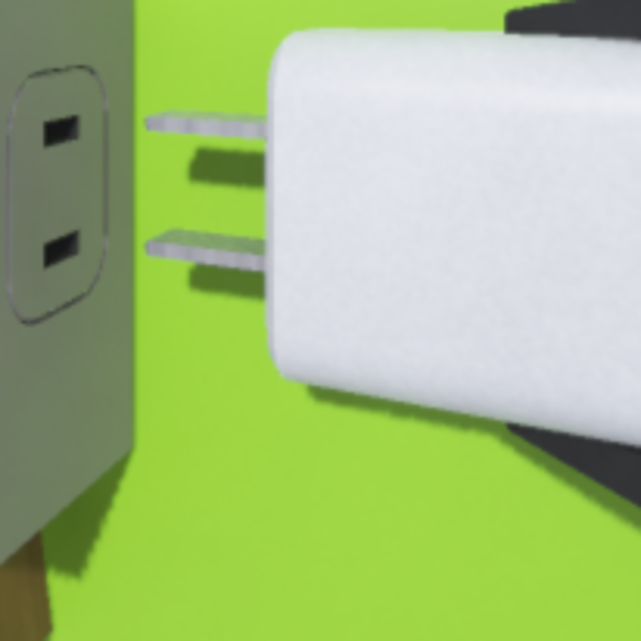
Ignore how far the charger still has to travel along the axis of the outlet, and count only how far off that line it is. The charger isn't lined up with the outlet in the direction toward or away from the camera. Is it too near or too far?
Too far
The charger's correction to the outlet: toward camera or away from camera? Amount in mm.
Toward camera, 2.0 mm.
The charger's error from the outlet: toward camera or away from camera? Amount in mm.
Away from camera, 2.0 mm.
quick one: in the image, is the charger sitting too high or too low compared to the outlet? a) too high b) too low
a
